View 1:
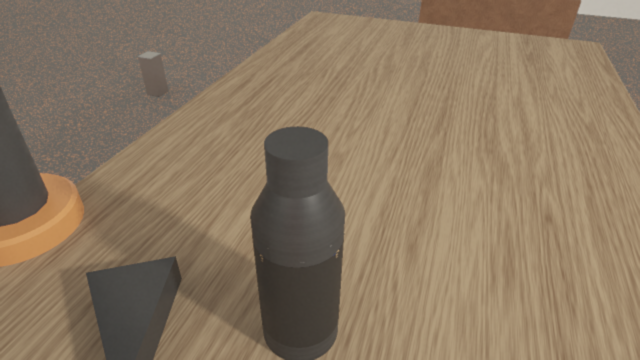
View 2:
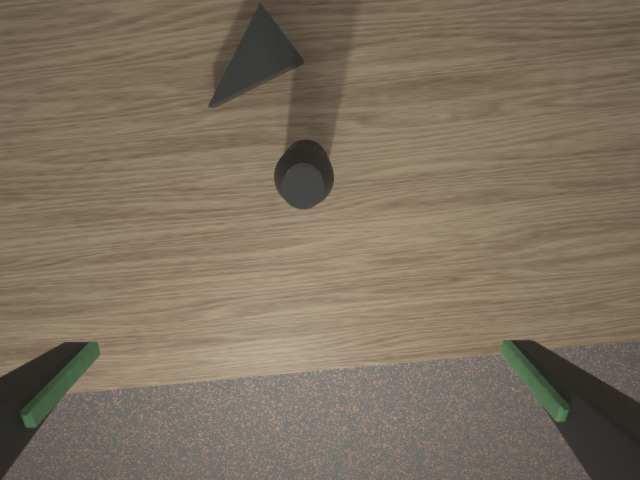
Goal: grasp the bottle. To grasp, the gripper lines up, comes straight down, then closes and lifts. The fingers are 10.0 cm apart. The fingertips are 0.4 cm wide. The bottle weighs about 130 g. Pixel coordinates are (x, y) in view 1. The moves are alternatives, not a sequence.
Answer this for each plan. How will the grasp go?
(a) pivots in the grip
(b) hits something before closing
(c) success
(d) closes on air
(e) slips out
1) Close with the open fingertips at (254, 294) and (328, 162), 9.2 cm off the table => c
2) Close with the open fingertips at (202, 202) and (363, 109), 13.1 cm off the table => c
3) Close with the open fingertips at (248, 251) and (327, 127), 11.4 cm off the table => c
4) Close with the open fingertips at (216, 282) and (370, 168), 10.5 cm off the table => e
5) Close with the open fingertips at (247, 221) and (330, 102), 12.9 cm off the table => c
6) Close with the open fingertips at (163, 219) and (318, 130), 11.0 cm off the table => d
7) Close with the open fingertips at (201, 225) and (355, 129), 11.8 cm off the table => c
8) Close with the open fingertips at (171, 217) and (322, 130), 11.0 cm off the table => d
